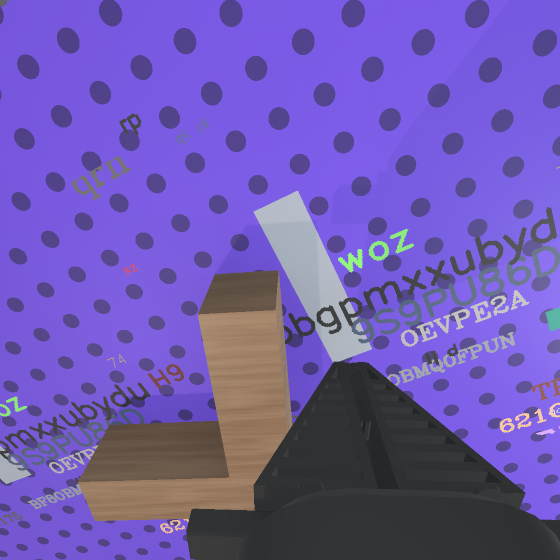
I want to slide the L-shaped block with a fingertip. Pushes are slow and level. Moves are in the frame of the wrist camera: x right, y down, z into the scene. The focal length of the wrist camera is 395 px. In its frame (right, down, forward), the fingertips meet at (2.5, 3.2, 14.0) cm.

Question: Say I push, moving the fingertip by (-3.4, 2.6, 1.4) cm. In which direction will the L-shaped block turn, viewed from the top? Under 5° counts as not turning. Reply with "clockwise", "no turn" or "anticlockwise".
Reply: no turn

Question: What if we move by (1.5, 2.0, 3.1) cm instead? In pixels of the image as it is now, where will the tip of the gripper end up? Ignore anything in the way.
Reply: (371, 399)

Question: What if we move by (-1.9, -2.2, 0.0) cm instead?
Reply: (297, 309)

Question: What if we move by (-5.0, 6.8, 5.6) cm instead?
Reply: (230, 482)

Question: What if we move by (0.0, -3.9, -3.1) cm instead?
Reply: (369, 255)

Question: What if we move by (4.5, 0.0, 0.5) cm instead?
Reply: (469, 367)
